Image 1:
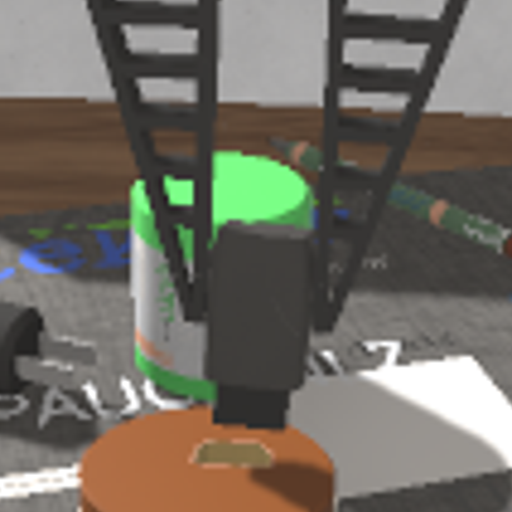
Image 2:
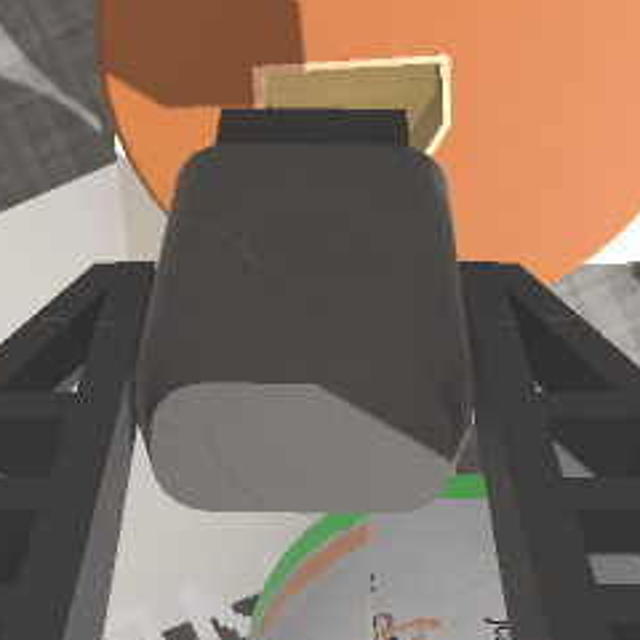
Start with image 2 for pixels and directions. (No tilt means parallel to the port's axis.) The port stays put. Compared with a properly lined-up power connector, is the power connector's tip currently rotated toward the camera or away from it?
The tip is rotated 5.5° toward the camera.
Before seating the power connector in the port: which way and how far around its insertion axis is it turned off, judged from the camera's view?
clockwise 3.6°
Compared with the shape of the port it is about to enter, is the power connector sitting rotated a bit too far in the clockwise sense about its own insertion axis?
Yes
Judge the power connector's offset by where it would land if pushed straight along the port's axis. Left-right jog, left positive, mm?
-3.9 mm
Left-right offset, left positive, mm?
3.9 mm
